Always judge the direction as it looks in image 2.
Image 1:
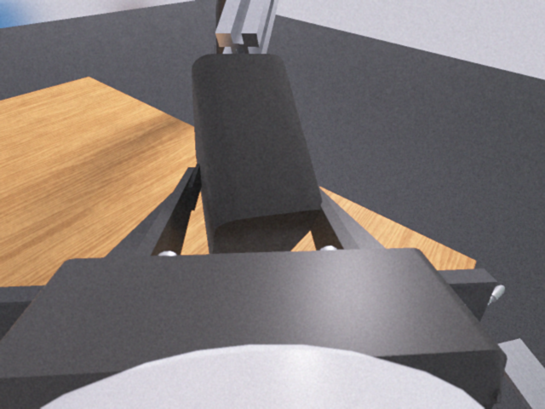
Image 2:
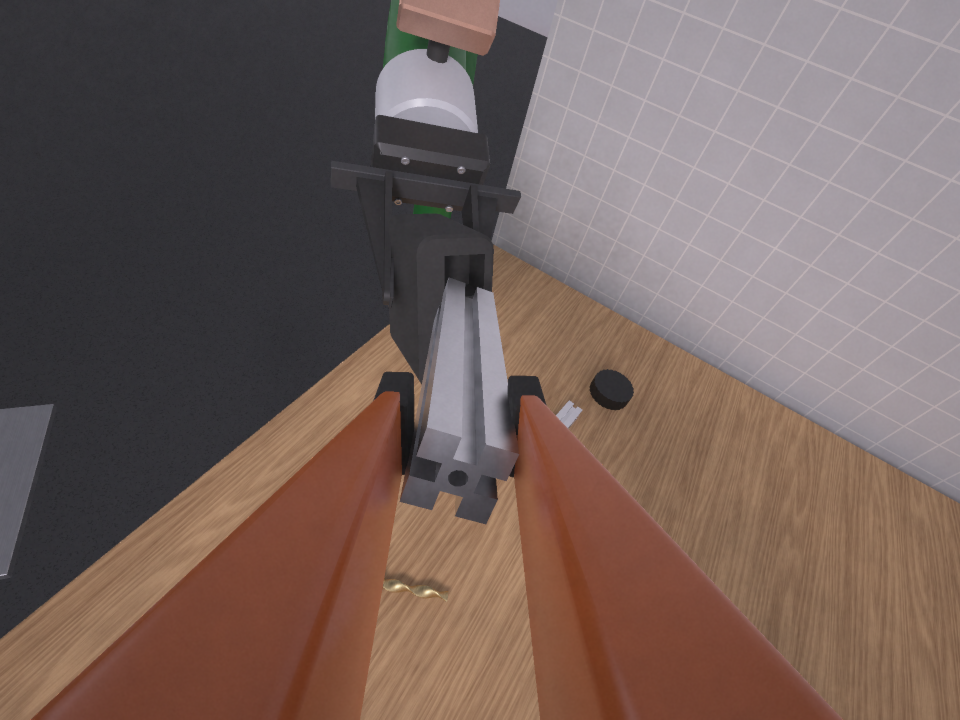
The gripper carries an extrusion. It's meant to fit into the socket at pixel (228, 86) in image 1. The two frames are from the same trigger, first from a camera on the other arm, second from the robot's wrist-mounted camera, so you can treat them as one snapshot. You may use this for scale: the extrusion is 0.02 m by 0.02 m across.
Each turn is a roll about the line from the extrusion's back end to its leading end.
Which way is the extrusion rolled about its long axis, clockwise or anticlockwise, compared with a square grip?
clockwise

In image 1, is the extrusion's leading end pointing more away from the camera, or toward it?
toward
